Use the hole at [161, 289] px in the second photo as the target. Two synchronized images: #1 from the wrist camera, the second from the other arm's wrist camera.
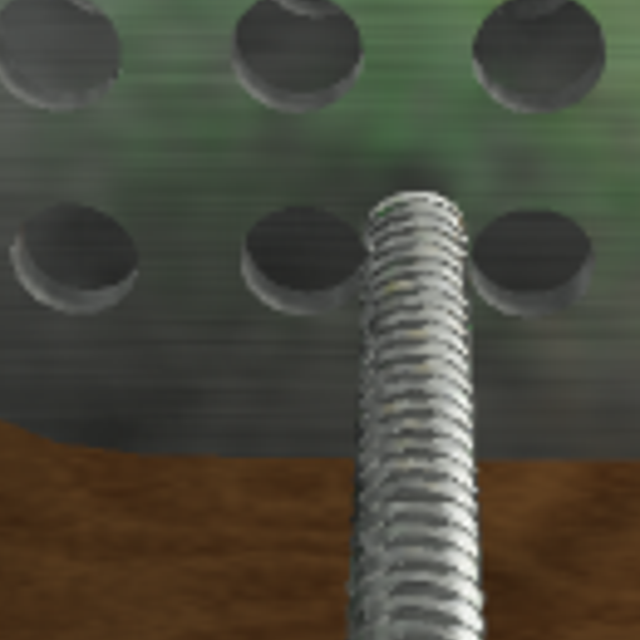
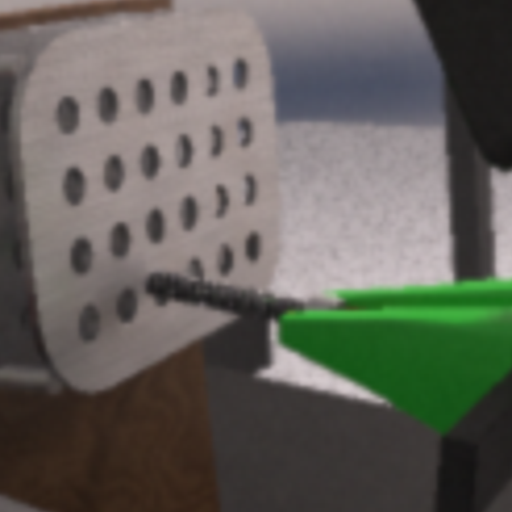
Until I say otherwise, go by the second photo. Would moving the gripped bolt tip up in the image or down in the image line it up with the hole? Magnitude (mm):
1.5 mm down

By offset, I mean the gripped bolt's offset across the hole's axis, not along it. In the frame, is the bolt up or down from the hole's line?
It's up from the line in the frame.

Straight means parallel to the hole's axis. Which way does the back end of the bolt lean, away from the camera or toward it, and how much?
Away from the camera, 3 degrees.

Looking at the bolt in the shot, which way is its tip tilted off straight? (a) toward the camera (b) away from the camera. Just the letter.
a

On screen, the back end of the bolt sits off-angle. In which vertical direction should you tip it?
Up

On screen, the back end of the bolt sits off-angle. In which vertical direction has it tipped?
Down

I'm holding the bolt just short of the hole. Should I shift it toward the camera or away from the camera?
I should shift it away from the camera.

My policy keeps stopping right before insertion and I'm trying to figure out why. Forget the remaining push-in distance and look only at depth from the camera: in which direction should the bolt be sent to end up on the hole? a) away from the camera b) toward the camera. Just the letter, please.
a

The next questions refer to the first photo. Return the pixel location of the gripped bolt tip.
(415, 229)

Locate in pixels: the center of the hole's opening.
(531, 263)

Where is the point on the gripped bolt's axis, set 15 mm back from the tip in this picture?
(415, 422)

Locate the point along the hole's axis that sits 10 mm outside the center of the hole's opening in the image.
(542, 362)

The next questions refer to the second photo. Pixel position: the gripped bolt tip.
(151, 281)

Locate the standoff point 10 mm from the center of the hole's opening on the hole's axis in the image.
(201, 291)

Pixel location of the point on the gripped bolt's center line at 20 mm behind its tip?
(234, 299)

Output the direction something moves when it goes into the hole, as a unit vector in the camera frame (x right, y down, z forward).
[-0.96, -0.03, 0.28]

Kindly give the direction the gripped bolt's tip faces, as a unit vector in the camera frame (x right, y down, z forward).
[-0.96, -0.17, 0.23]

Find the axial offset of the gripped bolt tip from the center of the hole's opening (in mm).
2.1

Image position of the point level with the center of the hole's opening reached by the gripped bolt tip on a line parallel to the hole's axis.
(142, 281)

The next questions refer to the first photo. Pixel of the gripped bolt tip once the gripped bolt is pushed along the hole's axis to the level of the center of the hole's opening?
(416, 211)

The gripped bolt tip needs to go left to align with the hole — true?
No

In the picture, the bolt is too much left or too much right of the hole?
Too much left
